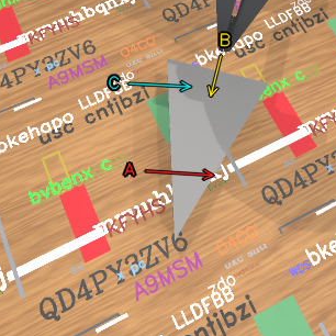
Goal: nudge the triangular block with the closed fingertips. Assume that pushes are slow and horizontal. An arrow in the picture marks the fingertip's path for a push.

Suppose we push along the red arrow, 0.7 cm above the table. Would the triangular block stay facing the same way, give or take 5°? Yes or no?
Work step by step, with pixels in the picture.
The push goes from [145, 171] to [212, 175].
In the picture, it goes mostly right.
The center of mass is at [200, 132]. Projected to the push's height, it's at [198, 137].
The push's line passes below the center of mass.
Pushing right, below the center of mass, turns it counterclockwise.
Answer: No
